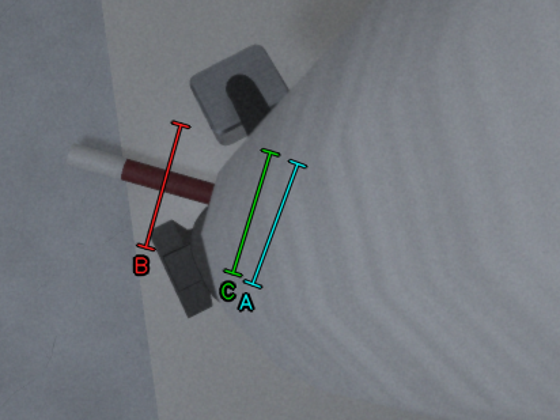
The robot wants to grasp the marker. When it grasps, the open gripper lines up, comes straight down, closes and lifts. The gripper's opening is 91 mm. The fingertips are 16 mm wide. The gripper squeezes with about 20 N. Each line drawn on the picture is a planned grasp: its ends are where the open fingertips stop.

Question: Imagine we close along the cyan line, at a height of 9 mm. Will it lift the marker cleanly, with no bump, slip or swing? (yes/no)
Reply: no
